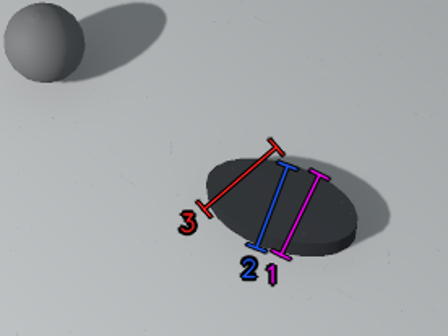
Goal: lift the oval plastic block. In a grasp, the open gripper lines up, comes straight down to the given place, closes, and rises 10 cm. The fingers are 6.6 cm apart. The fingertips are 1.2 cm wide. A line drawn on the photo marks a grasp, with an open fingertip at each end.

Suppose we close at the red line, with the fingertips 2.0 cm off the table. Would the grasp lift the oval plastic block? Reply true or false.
false
